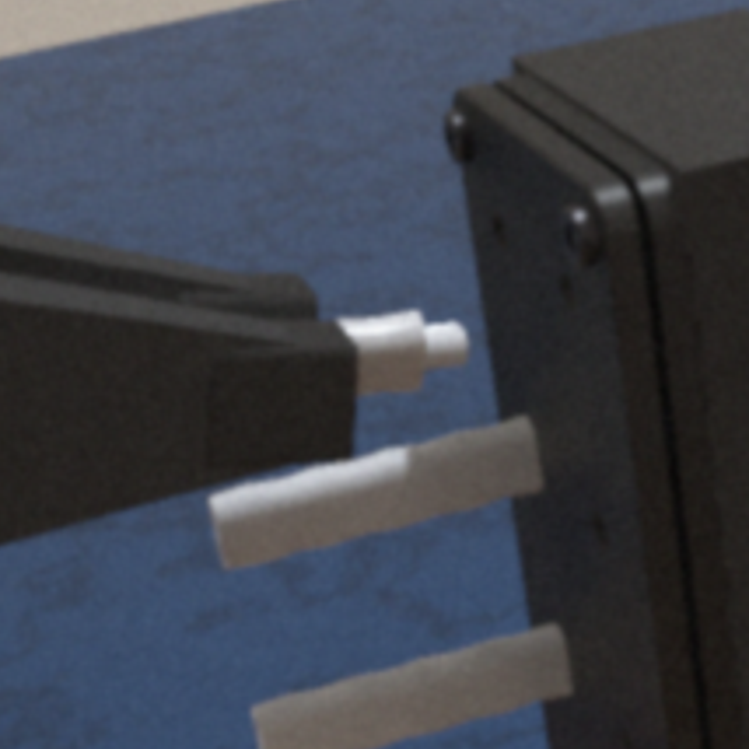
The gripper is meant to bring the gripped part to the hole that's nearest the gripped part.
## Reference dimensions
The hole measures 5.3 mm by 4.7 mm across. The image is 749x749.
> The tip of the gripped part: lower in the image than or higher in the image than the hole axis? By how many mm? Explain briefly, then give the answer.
Tip at (462,345), hole at (568,293)
Gap along the axis ≈ 12.3 mm
Pushed straight in, it lands at (571,319)
Its miss has a component of 26.0 px toward the bottom of the picture
Scale that way ≈ 9.37 px/mm
Offset = 26.0 / 9.37 = 2.8 mm
So: Lower, 2.8 mm
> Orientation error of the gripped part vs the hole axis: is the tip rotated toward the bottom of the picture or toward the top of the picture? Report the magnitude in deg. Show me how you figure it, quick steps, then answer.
Tip at (462,345)
10 mm back along its center line: (371,356)
If it were straight, that would be at (372,367)
The difference has a component of 10.7 px toward the top of the picture
At about 9.55 px/mm, that's 10.7 / 9.55 = 1.1 mm
Its back end leans asin(1.1 / 10) = 6° that way, so its tip points toward the bottom of the picture
So: Down, 6°
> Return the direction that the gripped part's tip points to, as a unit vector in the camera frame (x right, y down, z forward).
[0.95, -0.13, 0.28]
